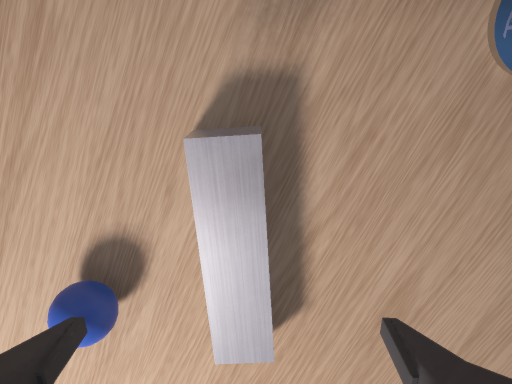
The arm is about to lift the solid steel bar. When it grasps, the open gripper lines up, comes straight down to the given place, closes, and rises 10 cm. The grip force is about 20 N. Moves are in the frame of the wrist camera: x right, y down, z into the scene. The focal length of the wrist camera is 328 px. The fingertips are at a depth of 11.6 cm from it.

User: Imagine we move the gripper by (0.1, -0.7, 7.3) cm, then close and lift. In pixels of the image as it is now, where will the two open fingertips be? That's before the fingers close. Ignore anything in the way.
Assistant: (153, 261) and (333, 261)

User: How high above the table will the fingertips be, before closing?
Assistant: 0.5 cm

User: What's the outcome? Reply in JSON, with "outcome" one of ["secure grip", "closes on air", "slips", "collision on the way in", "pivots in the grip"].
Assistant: {"outcome": "secure grip"}
